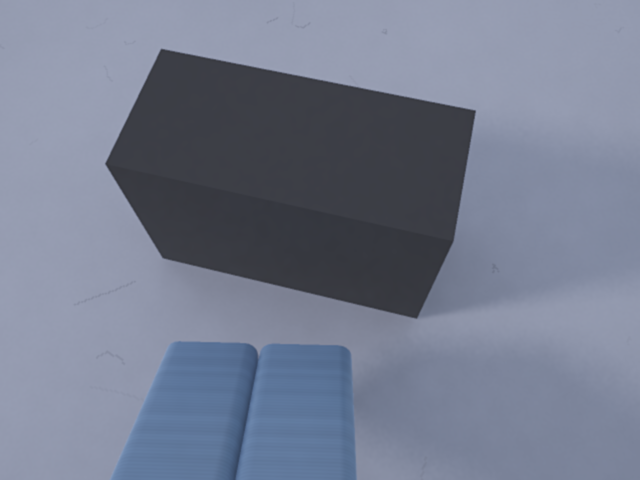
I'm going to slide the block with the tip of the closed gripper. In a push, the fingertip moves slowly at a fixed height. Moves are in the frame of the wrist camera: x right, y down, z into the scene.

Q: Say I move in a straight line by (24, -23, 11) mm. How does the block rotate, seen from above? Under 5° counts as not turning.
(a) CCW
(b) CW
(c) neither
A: a

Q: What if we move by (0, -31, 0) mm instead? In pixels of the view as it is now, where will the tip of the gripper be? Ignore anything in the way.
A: (260, 178)
